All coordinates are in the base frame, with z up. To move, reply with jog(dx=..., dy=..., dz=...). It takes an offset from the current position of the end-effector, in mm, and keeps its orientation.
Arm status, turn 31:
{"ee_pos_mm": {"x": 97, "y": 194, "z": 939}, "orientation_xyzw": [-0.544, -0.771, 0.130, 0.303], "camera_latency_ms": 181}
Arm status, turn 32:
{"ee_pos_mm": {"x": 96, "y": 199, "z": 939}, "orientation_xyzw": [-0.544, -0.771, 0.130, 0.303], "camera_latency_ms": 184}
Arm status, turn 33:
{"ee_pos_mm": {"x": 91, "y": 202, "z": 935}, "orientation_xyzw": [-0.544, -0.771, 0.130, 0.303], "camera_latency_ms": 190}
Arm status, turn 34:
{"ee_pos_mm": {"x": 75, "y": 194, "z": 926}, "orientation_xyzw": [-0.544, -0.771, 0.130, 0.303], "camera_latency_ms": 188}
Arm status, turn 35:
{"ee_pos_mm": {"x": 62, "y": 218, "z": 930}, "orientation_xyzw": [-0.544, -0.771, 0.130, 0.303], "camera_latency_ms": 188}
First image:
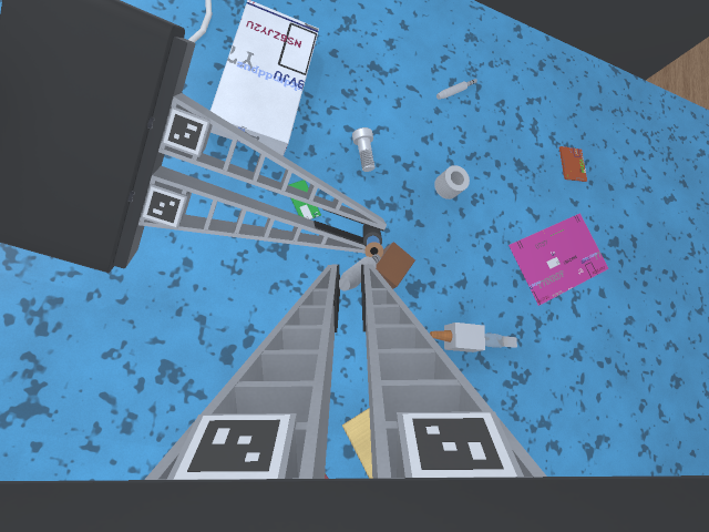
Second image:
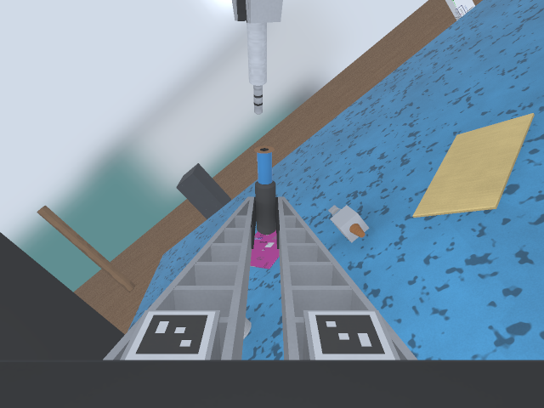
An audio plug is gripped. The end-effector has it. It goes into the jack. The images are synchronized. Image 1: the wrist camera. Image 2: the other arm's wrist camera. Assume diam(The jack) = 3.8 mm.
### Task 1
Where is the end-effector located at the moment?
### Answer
{"x": 62, "y": 218, "z": 930}

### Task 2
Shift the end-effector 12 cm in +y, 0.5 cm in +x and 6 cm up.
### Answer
jog(dx=5, dy=120, dz=60)

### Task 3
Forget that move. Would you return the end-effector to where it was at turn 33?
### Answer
jog(dx=29, dy=-16, dz=5)

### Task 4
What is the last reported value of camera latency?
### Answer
188 ms
